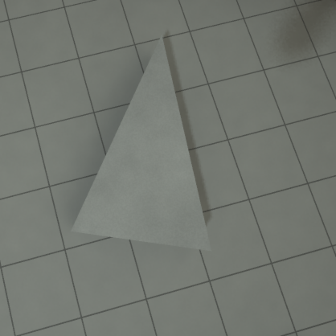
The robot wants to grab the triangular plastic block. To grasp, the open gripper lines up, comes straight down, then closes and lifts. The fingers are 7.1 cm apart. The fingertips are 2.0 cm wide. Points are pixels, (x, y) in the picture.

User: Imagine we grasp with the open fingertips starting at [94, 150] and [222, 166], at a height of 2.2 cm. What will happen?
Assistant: It's held firmly, and lifts cleanly.
